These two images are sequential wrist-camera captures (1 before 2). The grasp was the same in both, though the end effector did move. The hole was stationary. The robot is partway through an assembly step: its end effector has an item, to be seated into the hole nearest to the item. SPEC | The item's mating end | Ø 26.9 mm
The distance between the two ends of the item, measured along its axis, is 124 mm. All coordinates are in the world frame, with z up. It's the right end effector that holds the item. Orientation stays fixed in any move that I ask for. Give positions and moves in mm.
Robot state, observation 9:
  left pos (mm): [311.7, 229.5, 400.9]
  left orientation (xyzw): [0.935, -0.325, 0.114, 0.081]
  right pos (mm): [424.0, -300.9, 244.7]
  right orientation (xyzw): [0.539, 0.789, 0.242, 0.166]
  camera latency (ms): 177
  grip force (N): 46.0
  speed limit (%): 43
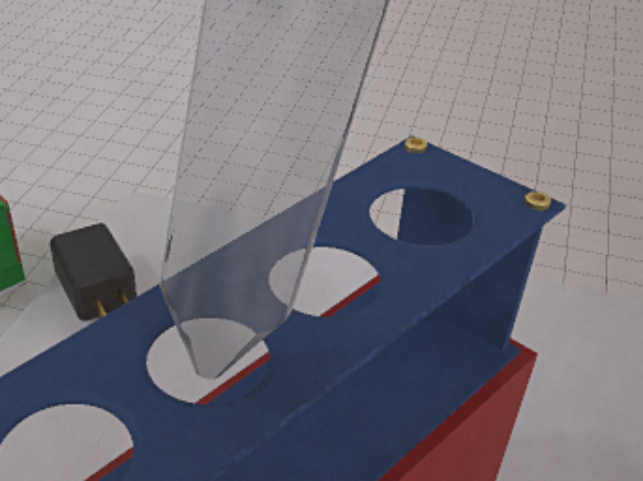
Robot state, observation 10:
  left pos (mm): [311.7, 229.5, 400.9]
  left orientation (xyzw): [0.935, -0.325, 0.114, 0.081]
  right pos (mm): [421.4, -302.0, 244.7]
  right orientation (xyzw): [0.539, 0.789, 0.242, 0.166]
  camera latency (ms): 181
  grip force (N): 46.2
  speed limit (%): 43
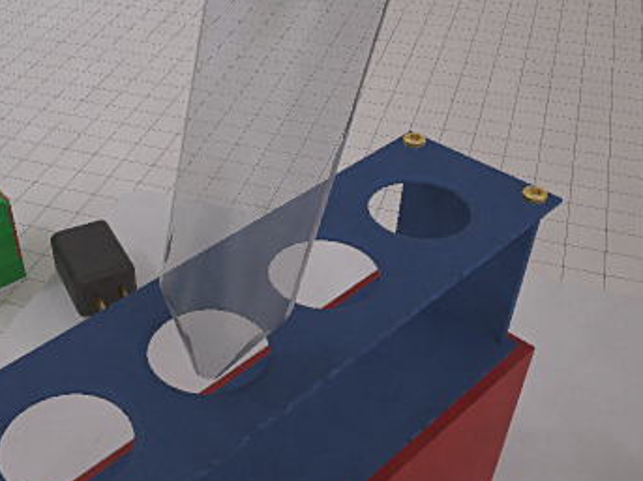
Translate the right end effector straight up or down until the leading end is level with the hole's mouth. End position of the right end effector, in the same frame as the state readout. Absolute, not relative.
[421.4, -302.0, 243.9]
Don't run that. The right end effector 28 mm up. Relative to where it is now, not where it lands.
[0.0, 0.0, 28.0]
